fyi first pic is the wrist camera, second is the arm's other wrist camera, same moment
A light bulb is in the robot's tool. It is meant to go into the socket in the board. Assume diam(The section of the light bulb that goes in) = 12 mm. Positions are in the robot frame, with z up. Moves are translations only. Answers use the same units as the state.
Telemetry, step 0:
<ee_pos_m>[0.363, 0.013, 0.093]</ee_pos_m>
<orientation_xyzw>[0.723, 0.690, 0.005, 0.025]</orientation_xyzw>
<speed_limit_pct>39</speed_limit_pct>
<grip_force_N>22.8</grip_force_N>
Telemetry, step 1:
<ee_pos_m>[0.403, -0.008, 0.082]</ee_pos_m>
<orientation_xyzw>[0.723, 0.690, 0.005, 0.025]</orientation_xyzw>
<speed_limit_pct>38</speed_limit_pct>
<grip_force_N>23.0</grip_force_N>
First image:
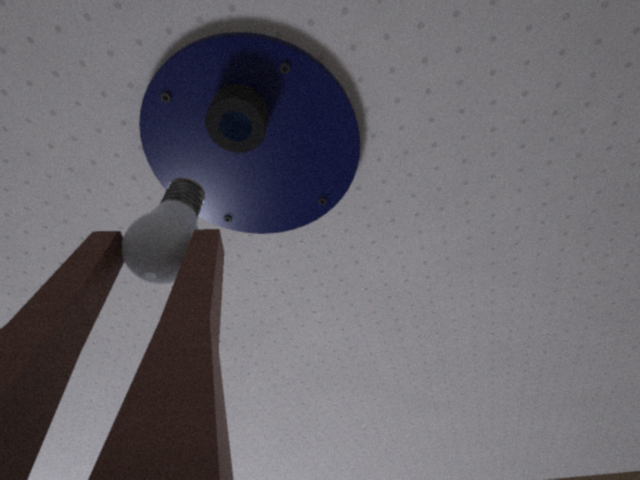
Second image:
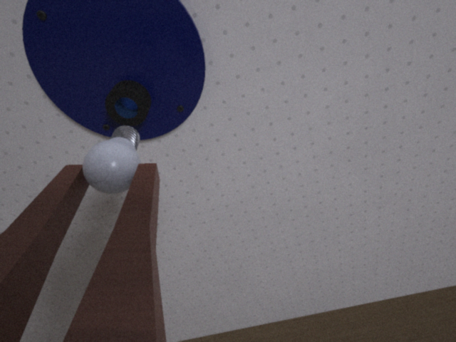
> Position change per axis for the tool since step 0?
[0.040, -0.021, -0.011]

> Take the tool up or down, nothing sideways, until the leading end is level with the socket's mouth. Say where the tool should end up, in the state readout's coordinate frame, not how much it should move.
[0.403, -0.008, 0.043]

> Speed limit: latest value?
38%

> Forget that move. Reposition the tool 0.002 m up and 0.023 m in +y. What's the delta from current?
[0.000, 0.023, 0.002]
